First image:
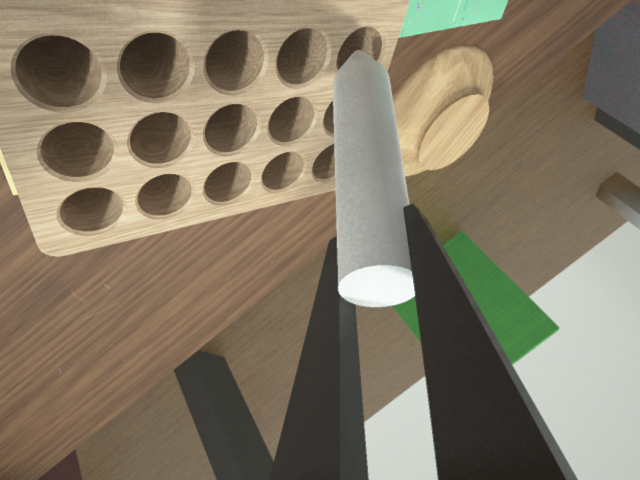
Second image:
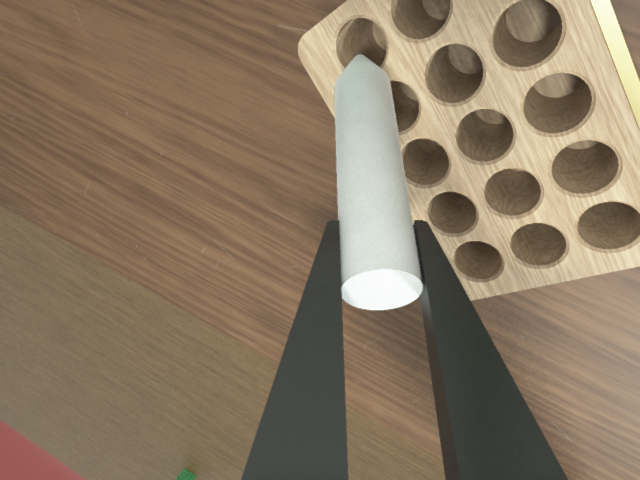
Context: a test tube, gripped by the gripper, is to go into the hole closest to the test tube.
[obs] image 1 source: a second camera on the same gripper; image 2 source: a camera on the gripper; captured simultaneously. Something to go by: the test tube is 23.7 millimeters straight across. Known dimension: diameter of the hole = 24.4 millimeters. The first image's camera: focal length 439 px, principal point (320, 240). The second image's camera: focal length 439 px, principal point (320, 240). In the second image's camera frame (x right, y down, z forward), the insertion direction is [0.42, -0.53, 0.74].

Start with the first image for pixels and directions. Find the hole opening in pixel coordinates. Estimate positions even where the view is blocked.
(361, 55)
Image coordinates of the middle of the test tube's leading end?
(358, 56)
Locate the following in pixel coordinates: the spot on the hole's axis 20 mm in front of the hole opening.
(387, 76)
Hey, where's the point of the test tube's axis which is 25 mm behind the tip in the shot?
(361, 90)
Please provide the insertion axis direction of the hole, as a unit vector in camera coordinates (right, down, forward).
[-0.51, -0.69, 0.52]
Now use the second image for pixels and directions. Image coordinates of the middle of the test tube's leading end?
(359, 60)
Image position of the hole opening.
(359, 48)
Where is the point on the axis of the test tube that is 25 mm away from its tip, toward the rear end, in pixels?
(362, 94)
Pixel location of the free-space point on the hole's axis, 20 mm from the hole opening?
(342, 58)
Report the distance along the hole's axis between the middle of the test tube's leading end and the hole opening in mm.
3.3 mm
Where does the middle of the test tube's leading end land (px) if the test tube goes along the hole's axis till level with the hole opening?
(362, 58)
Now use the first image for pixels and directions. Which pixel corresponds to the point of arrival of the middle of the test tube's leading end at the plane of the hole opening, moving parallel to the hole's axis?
(354, 52)
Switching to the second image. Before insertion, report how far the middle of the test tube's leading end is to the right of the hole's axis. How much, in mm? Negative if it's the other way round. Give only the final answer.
1.5
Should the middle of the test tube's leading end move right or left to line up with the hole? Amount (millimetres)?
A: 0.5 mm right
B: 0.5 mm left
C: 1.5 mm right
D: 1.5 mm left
D
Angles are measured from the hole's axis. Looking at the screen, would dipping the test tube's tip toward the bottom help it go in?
Yes
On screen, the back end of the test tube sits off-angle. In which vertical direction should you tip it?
Up
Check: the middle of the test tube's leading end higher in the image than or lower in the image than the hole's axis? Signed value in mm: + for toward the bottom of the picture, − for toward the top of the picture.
4.4
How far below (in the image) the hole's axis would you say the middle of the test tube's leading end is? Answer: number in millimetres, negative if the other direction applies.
4.4
